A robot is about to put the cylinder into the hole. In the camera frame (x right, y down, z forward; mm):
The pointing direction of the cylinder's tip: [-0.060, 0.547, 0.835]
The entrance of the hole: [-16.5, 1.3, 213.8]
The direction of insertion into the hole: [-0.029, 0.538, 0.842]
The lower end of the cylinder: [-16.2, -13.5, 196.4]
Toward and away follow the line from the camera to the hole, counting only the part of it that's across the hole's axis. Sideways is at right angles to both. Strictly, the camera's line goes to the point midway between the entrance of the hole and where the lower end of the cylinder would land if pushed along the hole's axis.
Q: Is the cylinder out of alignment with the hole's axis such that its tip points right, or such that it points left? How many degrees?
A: Left, 1.8°
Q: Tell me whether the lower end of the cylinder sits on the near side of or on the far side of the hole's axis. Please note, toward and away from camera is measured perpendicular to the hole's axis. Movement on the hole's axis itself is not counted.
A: Far side
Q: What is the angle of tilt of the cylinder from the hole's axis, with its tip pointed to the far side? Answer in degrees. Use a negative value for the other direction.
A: -0.5
